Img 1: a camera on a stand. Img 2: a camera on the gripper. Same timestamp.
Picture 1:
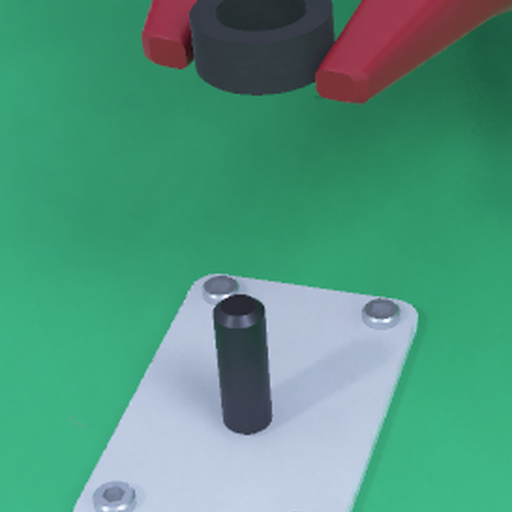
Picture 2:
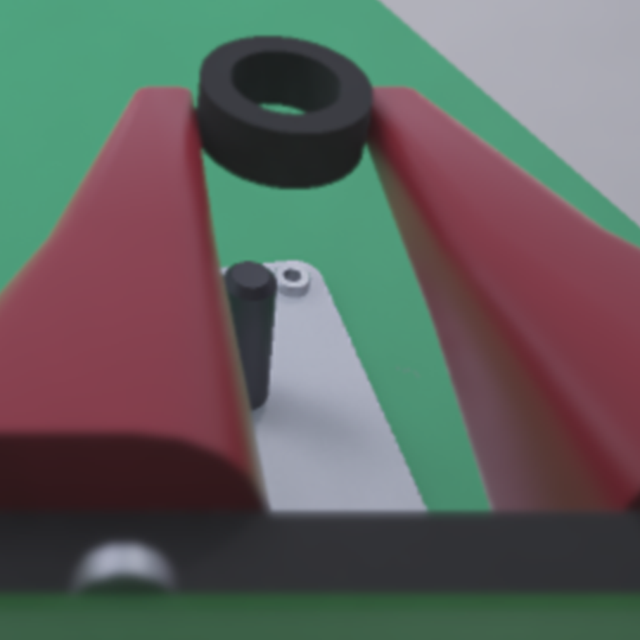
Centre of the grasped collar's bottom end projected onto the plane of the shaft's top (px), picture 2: (261, 348)
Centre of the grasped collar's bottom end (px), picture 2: (277, 136)
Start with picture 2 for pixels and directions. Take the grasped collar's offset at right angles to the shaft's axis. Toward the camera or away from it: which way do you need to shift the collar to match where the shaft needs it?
Away
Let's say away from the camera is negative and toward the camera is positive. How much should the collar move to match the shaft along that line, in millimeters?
-12.4 mm
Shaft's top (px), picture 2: (250, 274)
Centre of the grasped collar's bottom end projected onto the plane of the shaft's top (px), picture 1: (277, 254)
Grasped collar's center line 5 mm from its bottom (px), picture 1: (262, 26)
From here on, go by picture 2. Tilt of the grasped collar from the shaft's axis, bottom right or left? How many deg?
Left, 3 deg
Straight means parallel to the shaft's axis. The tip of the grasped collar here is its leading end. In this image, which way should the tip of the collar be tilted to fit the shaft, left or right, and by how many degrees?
Right, 3 degrees
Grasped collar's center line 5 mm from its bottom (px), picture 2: (283, 97)
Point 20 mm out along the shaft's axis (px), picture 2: (259, 147)
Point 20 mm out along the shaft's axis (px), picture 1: (228, 181)
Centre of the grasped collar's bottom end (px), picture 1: (265, 62)
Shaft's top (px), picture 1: (238, 305)
